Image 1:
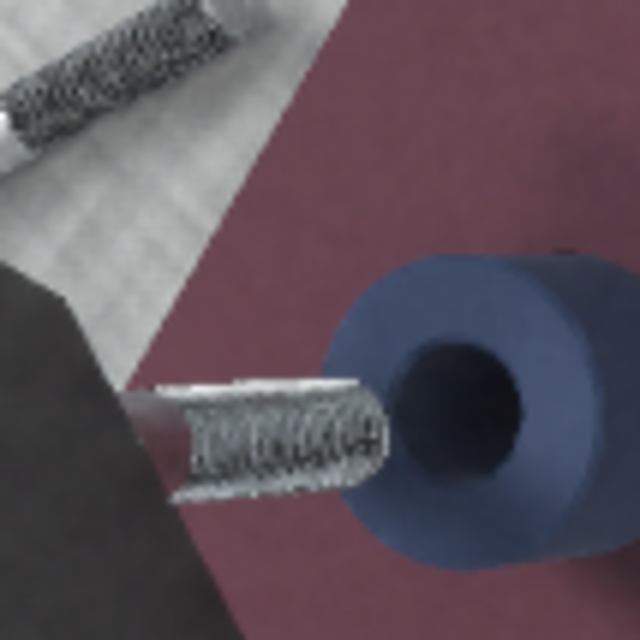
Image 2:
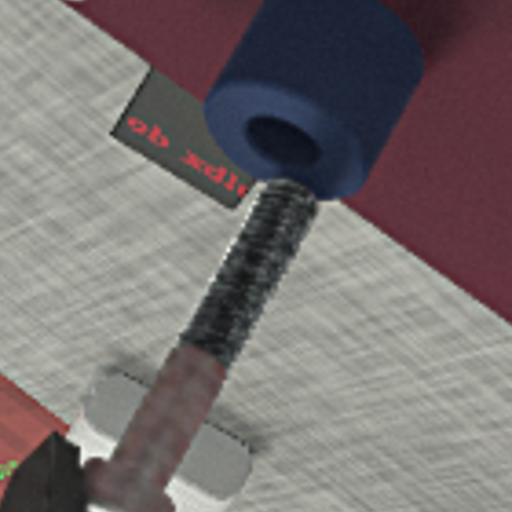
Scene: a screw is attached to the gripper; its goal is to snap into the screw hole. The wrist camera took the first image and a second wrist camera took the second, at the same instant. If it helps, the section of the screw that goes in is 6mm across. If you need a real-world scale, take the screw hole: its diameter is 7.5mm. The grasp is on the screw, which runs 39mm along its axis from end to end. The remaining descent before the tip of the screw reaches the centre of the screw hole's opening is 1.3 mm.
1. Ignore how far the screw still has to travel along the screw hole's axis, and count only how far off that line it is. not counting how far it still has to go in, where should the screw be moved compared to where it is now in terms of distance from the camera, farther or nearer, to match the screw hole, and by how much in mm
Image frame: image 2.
nearer, 5.1 mm
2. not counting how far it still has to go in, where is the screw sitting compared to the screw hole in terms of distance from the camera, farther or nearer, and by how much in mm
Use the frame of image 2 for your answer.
farther, 5.1 mm
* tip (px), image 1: [343, 433]
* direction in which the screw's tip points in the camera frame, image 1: [0.59, 0.02, 0.81]
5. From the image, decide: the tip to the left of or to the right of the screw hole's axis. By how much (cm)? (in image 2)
right, 0.33 cm
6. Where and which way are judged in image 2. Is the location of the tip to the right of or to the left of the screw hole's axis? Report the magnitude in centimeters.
right, 0.33 cm
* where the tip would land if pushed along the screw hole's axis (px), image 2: [299, 185]
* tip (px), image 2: [293, 196]
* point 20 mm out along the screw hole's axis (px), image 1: [265, 424]
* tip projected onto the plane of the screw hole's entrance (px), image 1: [355, 432]
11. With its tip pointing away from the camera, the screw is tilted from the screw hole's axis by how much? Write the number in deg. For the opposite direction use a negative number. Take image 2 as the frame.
0.0
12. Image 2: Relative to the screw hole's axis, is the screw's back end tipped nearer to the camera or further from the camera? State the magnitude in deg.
0.0°
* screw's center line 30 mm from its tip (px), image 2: [150, 450]
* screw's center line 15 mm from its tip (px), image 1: [198, 443]
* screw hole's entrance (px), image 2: [282, 144]
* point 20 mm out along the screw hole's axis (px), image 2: [186, 312]
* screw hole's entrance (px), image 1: [454, 412]
